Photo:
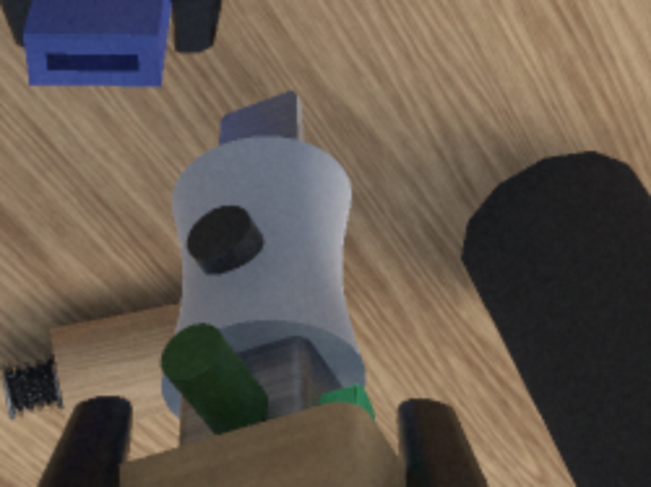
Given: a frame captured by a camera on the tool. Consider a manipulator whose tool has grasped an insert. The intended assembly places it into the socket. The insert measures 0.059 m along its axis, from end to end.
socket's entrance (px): (92, 62)
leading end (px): (260, 106)
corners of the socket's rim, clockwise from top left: (45, 53), (138, 54), (139, 71), (47, 70)
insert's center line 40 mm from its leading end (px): (264, 449)
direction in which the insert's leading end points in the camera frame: [-0.02, -0.69, 0.72]
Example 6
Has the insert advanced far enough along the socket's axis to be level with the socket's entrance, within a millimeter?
yes
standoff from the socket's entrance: 0.3 mm
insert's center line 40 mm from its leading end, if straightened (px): (254, 415)
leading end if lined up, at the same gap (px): (92, 64)
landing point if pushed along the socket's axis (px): (260, 104)
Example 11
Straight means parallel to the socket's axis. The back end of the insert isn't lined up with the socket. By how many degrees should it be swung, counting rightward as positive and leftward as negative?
-2°
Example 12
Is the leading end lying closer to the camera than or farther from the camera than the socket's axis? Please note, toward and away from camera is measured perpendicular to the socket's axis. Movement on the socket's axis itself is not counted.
farther
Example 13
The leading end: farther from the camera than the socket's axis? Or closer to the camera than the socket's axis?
farther
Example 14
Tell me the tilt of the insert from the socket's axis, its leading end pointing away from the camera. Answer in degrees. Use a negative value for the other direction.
-6
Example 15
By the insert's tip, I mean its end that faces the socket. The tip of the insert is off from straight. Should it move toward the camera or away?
away
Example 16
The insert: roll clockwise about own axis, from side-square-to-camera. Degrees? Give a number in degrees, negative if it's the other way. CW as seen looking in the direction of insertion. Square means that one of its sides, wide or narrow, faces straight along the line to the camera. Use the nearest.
-25
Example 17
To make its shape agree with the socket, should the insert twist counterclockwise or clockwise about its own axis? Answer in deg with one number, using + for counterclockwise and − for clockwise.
-26
